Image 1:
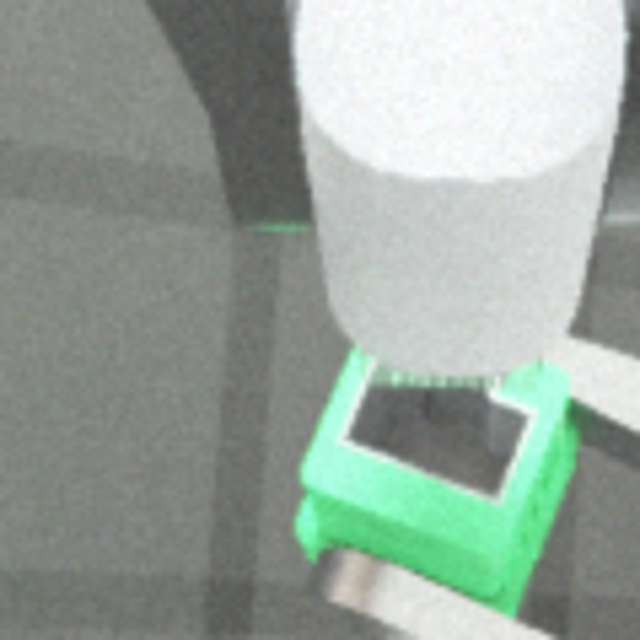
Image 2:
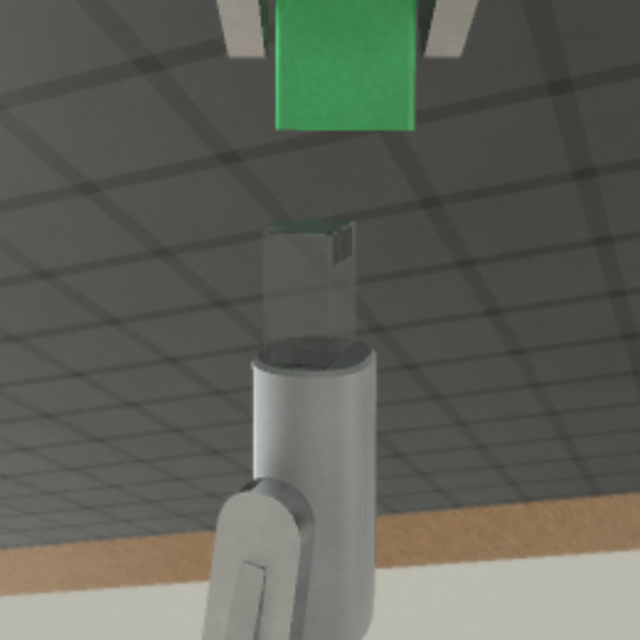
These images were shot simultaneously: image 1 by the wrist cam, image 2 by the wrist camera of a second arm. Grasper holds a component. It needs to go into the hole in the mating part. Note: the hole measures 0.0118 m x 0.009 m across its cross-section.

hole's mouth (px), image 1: (437, 427)
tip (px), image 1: (452, 340)
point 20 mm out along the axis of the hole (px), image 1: (436, 344)
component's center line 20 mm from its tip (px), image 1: (455, 242)
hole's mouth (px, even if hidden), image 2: (342, 125)
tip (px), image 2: (314, 225)
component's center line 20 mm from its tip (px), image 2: (315, 394)
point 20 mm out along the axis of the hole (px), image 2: (340, 298)
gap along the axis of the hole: 11.5 mm
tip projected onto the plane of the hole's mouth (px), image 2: (315, 125)
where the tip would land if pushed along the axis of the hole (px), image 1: (451, 388)
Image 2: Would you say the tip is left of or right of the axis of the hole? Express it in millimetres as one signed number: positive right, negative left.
-3.1
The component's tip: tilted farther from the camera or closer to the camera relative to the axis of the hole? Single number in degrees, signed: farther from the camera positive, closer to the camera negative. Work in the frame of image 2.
1
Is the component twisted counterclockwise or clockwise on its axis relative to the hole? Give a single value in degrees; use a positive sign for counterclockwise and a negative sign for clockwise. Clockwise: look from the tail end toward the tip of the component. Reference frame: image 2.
19
